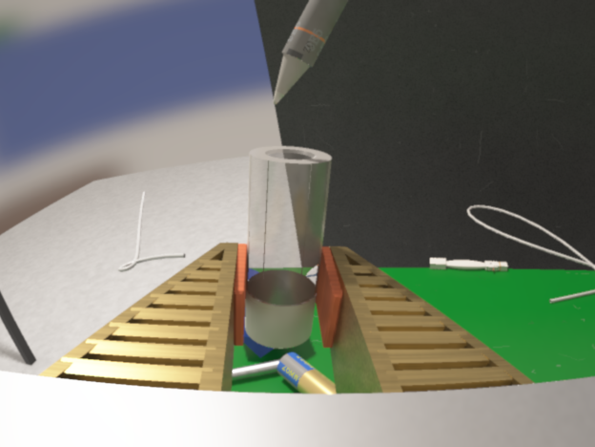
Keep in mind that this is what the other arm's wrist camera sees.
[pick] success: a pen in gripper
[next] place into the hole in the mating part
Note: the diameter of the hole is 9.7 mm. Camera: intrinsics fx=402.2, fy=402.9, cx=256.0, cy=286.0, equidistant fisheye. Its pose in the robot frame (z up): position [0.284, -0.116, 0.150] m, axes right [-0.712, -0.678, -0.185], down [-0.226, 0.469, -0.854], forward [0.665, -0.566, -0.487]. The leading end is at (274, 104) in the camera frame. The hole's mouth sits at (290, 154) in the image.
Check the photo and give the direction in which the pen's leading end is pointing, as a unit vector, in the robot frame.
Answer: [0.42, 0.42, -0.81]
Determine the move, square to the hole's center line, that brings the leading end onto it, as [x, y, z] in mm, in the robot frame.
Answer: [-3.8, -1.7, -0.9]
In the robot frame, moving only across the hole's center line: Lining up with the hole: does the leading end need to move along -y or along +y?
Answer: -y
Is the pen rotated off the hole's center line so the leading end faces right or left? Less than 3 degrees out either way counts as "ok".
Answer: Left
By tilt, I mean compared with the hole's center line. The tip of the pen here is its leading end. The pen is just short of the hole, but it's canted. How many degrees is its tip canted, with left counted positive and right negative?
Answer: +23°
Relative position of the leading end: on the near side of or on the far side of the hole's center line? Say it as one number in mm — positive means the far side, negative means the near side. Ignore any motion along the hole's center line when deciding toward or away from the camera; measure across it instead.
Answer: 1.1
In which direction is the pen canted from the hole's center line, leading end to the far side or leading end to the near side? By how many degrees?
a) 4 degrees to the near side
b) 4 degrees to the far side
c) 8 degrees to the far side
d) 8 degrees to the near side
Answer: a
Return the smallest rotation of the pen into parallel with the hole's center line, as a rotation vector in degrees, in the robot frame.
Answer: [-18, 16, -1]
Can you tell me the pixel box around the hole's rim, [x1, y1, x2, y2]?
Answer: [268, 149, 312, 158]
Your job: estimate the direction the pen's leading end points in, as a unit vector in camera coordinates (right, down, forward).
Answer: [-0.43, 0.79, 0.43]
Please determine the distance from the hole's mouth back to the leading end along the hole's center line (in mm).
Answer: 10.8 mm
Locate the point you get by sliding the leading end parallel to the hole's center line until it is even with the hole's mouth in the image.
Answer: (272, 151)
